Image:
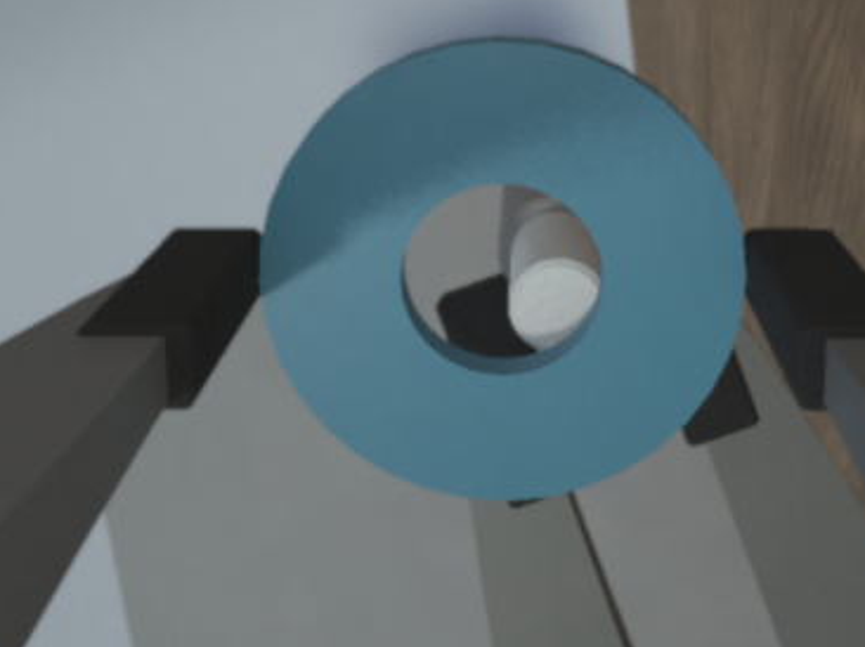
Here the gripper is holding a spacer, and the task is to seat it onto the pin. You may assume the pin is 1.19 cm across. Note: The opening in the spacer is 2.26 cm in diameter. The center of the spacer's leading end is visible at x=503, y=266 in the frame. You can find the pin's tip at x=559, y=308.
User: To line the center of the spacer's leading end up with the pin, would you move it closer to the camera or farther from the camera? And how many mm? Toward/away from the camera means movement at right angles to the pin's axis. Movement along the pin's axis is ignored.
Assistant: 6.6 mm farther
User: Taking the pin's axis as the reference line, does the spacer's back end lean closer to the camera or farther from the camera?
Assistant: farther
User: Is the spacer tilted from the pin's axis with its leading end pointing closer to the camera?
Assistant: yes
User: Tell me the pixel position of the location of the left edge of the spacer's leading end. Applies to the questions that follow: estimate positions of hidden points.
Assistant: x=268, y=268
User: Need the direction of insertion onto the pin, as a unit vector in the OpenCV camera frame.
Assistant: [0.00, -0.18, 0.98]
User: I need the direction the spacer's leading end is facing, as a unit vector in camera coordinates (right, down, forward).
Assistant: [0.01, -0.21, 0.98]
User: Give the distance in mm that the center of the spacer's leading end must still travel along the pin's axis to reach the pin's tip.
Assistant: 3.8 mm
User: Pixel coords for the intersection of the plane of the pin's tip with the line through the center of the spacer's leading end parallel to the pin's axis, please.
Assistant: x=503, y=256
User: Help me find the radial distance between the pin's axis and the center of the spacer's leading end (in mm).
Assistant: 9.2
